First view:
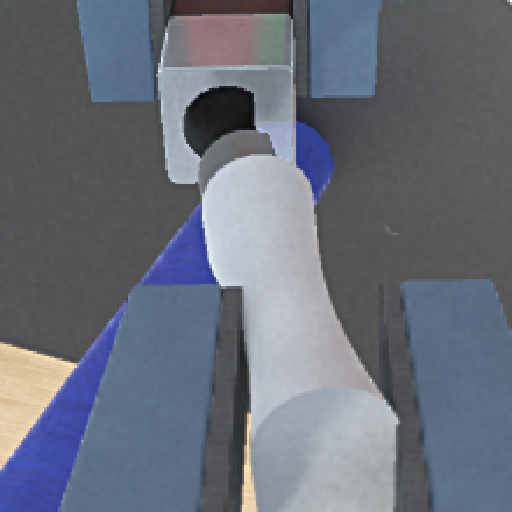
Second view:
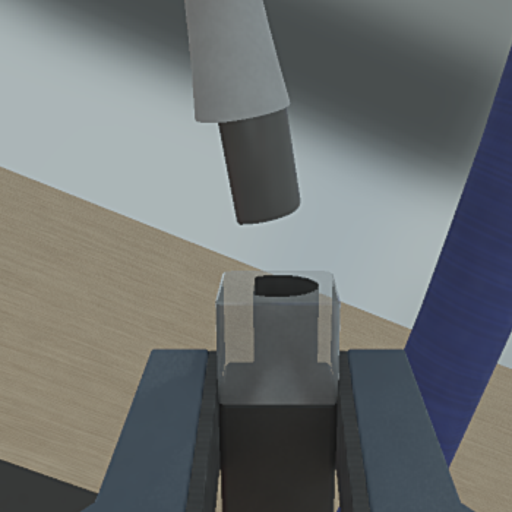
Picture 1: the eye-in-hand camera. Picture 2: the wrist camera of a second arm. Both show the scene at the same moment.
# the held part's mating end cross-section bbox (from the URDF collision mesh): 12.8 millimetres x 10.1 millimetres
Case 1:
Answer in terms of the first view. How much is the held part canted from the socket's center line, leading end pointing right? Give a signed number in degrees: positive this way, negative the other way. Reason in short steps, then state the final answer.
Leading end at (245, 172)
50 mm back along its center line: (306, 395)
If it were straight, that would be at (228, 441)
The difference has a component of 73.5 px right
At about 10.11 px/mm, that's 73.5 / 10.11 = 7.3 mm
Its rear end leans asin(7.3 / 50) = 8° that way, so its leading end points left
Final answer: -8

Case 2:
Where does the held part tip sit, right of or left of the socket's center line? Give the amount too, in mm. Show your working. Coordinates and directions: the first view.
Leading end at (245, 172), socket at (228, 127)
Gap along the axis ≈ 11.7 mm
Pushed straight in, it lands at (247, 127)
Its miss has a component of 19.4 px right
Scale that way ≈ 7.09 px/mm
Offset = 19.4 / 7.09 = 2.7 mm
Final answer: Right, 2.7 mm

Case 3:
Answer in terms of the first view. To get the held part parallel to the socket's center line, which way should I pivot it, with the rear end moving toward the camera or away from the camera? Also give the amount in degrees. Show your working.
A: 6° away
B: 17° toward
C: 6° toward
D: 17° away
If it were straight, the held part would be seen about 33° from end-on
It's seen about 27° from end-on
Its rear end leans 33 - 27 = 6° toward the camera, so its leading end points away from the camera
Final answer: A

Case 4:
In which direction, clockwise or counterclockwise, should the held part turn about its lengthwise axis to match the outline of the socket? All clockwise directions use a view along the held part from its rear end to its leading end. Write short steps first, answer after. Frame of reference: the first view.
Across its leading end, its midline runs from (209, 177) to (280, 166)
Matched to the socket, that would run from (209, 175) to (280, 168)
So it's rolled about 3° counterclockwise
Final answer: Clockwise
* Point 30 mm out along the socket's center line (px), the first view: (217, 252)
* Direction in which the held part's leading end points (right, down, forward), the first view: [-0.15, -0.50, 0.86]
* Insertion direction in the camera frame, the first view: [0.01, -0.59, 0.80]
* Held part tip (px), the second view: (260, 211)
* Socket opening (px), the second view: (277, 285)
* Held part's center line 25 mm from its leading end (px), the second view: (229, 38)
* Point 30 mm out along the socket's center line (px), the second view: (277, 85)
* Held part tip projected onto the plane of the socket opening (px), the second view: (260, 285)

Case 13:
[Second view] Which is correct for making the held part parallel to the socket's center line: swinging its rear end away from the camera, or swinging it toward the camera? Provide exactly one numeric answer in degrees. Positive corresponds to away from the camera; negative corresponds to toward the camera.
6

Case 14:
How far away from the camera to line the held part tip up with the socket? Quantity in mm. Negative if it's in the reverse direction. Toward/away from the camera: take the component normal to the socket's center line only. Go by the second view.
-0.2

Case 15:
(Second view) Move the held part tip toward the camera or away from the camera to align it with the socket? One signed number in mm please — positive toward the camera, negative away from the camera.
0.2
